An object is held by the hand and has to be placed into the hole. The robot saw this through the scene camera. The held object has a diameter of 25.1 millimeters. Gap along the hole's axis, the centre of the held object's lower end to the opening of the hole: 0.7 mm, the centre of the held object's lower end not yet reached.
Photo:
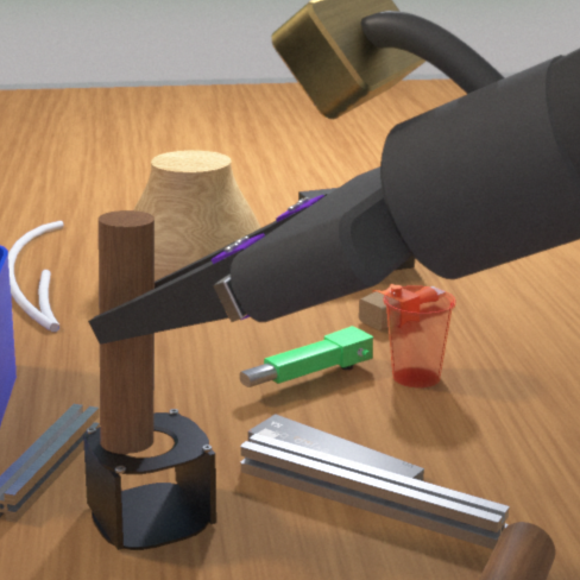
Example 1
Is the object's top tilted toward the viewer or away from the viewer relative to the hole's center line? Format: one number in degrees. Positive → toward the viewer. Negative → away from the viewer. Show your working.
Bottom at [127, 441]
50 mm back along its center line: [126, 342]
If it were straight, that would be at [123, 343]
The difference has a component of 1.2 px away from the viewer
At about 0.9 px/mm, that's 1.2 / 0.9 = 1.3 mm
Its top leans asin(1.3 / 50) = 1° that way, so its bottom points toward the viewer
So: -1
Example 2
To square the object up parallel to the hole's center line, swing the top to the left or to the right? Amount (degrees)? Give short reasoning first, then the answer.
Bottom at [127, 441]
50 mm back along its center line: [126, 342]
If it were straight, that would be at [123, 343]
The difference has a component of 3.4 px to the right
At about 2.2 px/mm, that's 3.4 / 2.2 = 1.5 mm
Its top leans asin(1.5 / 50) = 2° that way, so its bottom points to the left
So: Left, 2°
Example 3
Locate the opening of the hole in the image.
[145, 441]
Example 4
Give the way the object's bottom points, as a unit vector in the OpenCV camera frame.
[-0.03, 0.96, 0.27]
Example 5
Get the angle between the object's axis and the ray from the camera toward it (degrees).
63°
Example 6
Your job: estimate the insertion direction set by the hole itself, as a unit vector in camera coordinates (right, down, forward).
[0.00, 0.95, 0.30]
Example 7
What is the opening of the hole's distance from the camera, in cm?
58.9 cm
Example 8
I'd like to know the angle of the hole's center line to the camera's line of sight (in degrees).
61°
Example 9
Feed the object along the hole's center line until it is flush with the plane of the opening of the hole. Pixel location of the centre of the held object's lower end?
[127, 442]
